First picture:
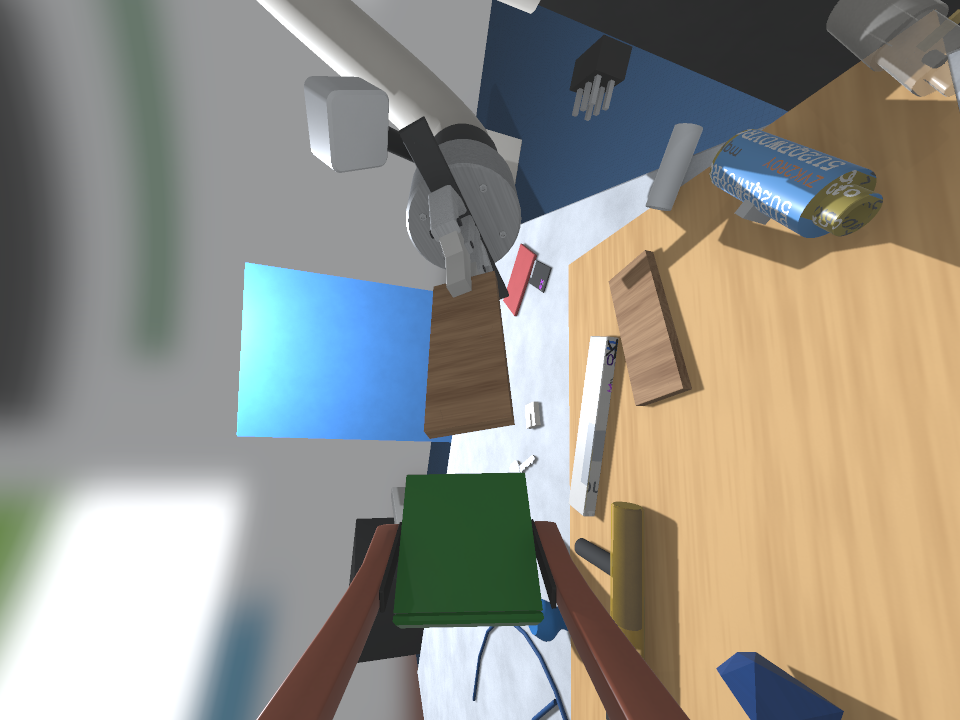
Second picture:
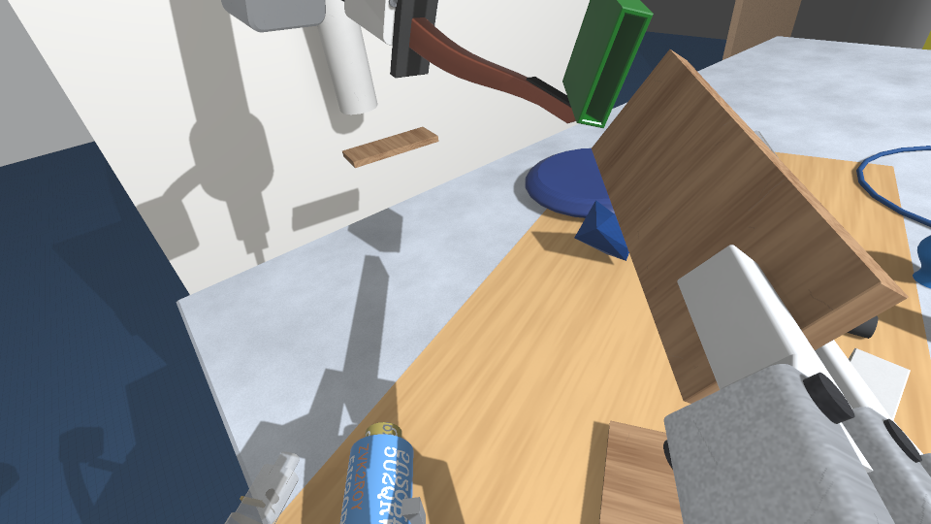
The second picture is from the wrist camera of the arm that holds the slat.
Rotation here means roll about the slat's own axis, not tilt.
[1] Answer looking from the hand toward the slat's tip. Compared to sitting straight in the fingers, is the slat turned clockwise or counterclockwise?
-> counterclockwise
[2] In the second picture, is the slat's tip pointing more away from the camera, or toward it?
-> away
